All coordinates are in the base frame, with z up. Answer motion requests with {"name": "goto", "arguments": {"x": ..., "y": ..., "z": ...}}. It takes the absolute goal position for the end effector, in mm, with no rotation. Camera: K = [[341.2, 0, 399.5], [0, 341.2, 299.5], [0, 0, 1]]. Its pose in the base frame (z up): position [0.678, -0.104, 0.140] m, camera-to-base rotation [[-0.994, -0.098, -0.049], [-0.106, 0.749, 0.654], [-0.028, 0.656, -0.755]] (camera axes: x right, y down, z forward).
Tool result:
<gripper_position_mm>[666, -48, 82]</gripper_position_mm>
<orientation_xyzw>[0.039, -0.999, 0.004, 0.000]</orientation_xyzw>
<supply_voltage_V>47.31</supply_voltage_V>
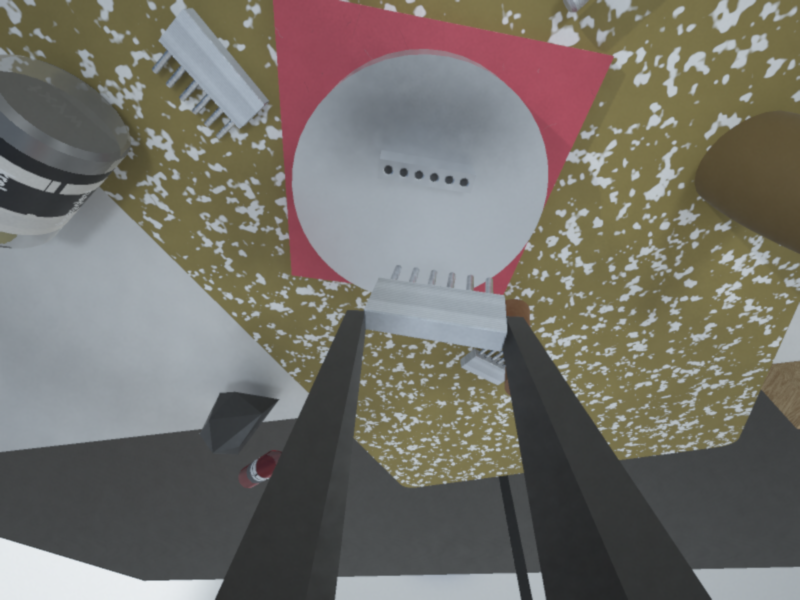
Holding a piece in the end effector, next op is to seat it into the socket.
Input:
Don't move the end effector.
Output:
{"name": "goto", "arguments": {"x": 666, "y": -48, "z": 82}}
